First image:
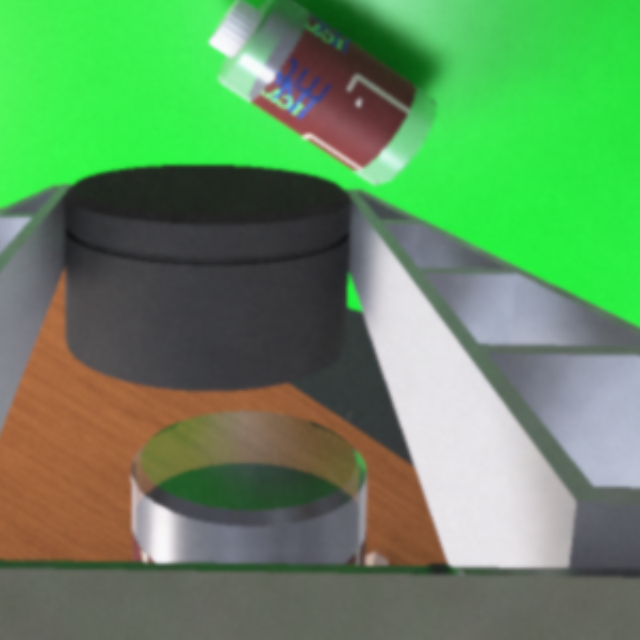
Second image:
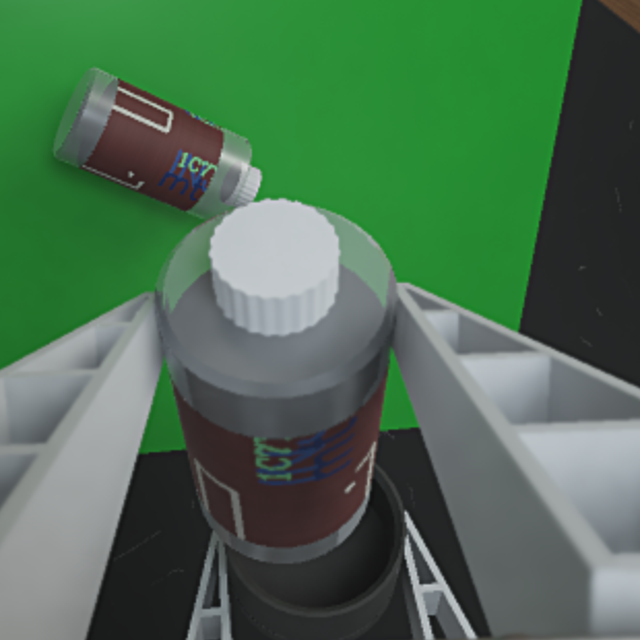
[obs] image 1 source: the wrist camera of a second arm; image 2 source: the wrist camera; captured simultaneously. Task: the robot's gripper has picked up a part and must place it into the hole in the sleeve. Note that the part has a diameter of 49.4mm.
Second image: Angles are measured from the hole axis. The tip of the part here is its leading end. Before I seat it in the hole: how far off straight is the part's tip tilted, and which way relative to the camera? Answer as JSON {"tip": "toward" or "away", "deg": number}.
{"tip": "away", "deg": 2.7}

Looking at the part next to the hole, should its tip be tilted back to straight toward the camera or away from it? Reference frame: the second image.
Its tip should be tilted back toward the camera.

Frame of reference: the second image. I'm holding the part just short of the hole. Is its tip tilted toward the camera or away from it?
Away from the camera.

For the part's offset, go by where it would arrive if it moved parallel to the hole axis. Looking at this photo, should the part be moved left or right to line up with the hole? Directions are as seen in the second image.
It should be moved right.

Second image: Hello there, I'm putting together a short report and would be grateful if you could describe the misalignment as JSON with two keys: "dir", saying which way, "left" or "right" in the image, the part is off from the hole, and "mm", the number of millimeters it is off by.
{"dir": "left", "mm": 9}

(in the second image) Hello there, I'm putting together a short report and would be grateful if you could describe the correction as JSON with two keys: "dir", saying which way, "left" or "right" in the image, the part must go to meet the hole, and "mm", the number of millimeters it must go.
{"dir": "right", "mm": 9}
